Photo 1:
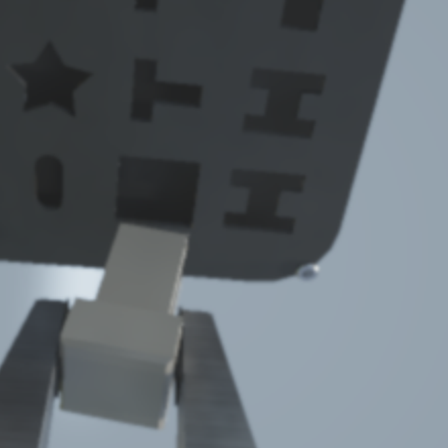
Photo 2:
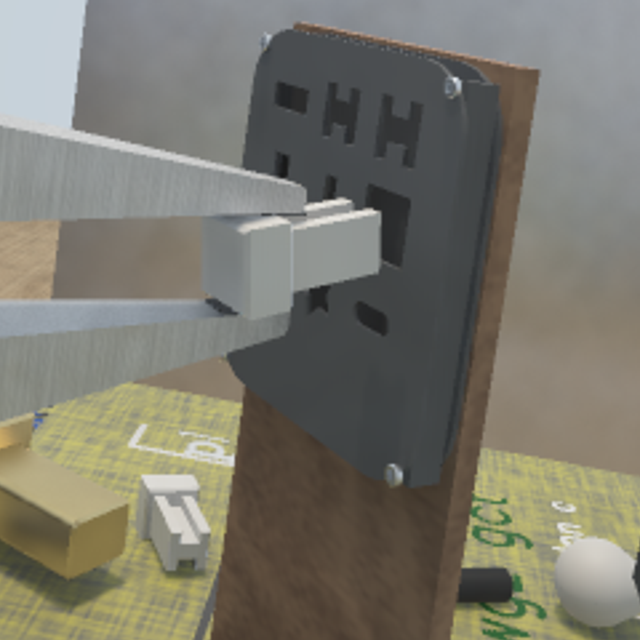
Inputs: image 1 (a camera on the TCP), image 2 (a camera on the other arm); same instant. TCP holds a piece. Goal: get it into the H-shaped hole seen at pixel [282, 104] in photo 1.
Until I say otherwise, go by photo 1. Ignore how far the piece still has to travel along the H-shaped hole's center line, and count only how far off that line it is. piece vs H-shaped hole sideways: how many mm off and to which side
29.9 mm, left

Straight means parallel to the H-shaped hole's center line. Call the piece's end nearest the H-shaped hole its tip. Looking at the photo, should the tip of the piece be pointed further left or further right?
It should be pointed further left.

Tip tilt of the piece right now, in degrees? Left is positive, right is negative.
-8.9°

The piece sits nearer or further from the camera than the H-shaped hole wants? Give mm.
Further, 28.1 mm.

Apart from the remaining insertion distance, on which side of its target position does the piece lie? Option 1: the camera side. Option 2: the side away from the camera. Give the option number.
2

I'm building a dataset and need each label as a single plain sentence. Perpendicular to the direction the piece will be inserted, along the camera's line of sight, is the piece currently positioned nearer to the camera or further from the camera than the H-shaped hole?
It is positioned further from the camera.
